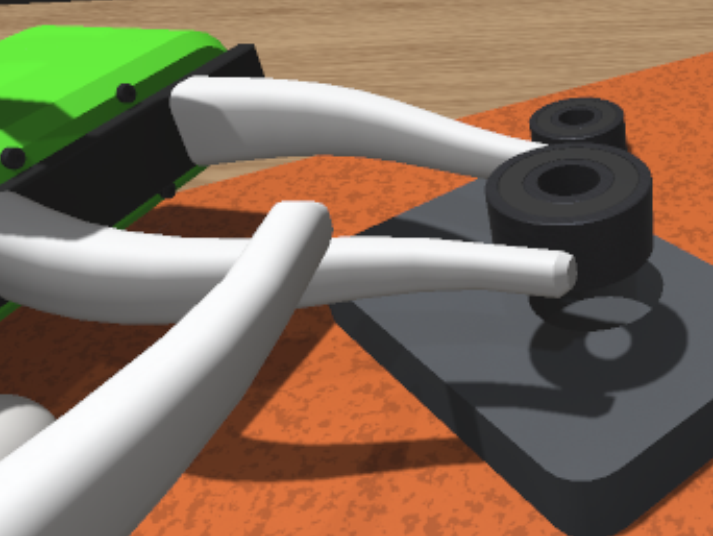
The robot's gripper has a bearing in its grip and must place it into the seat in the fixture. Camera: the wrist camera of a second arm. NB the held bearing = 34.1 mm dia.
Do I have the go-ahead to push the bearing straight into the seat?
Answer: No. Shift the bearing 3.7 mm to the right and 21.9 mm further from the camera. Then slide it straight in.
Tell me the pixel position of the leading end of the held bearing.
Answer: x=574, y=244
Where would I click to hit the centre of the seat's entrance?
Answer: x=595, y=287
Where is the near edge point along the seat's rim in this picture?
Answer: x=601, y=330
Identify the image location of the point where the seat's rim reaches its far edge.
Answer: x=590, y=250
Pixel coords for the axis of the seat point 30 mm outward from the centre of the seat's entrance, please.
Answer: x=583, y=185
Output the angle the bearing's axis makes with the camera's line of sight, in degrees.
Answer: 57
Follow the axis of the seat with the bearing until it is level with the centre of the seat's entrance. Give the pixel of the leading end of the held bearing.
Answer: x=587, y=345
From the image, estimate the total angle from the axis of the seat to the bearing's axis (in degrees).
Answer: 2
